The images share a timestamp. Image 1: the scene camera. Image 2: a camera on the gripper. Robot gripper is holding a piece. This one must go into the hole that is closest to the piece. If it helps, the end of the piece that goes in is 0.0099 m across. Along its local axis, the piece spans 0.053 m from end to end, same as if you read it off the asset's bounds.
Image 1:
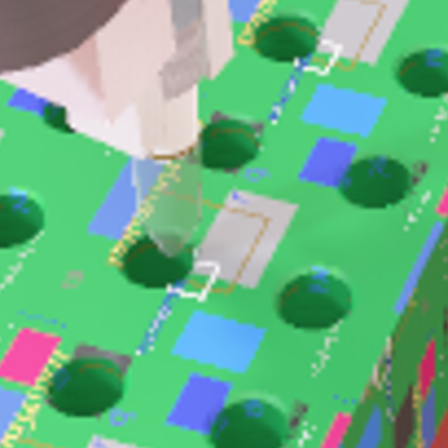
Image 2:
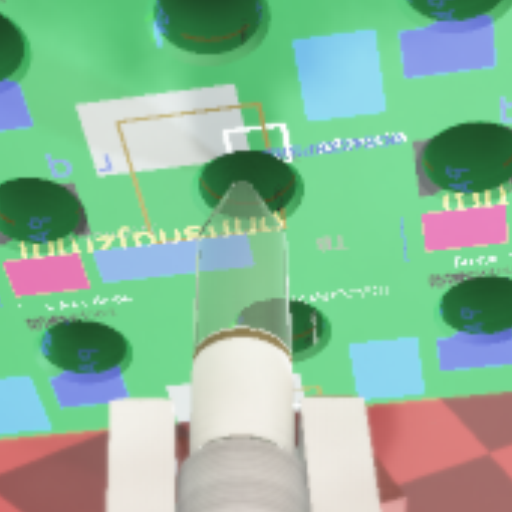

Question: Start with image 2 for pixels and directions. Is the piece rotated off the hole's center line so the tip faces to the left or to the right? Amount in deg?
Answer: Right, 1°
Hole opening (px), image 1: (158, 256)
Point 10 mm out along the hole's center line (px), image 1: (152, 212)
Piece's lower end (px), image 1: (171, 251)
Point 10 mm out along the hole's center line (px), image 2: (249, 255)
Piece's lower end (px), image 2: (241, 188)
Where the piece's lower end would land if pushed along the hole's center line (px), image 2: (241, 177)
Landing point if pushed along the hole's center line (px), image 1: (172, 258)
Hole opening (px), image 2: (247, 190)
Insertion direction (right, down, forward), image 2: [0.04, -0.63, 0.78]
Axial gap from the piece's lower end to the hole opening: 2 mm

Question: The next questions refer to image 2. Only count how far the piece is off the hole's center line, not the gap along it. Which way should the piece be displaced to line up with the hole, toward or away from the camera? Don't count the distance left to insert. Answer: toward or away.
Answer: away

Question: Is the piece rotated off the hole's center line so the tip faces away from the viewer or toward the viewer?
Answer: Away

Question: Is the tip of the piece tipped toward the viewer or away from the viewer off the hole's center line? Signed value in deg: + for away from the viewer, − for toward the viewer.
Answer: 4
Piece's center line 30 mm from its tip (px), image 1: (164, 117)
